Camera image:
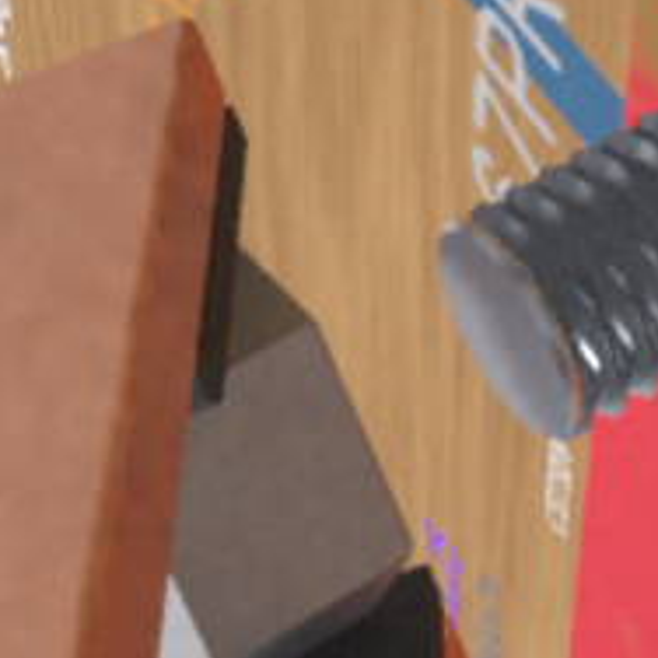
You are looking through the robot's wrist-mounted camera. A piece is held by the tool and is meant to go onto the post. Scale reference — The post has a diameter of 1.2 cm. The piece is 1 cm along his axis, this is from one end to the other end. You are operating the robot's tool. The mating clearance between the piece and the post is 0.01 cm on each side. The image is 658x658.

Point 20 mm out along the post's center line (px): (129, 544)

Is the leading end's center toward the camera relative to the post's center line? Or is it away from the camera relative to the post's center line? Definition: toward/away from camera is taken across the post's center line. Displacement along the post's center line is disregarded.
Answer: Toward

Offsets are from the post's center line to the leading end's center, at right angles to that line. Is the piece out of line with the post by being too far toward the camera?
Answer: Yes

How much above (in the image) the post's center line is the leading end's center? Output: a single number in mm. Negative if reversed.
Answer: 2.4

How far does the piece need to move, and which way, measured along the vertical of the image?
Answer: 2.4 mm toward the bottom
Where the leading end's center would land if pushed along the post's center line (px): (504, 273)
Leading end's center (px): (275, 400)
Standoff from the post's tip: 12.2 mm

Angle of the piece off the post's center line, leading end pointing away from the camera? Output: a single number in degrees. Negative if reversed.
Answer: 3

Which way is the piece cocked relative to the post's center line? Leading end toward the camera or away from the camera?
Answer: Away
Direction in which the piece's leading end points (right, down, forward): [0.81, -0.46, 0.37]
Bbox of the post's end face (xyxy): [433, 225, 572, 444]

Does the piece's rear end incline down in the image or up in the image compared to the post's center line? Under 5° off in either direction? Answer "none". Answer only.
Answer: none
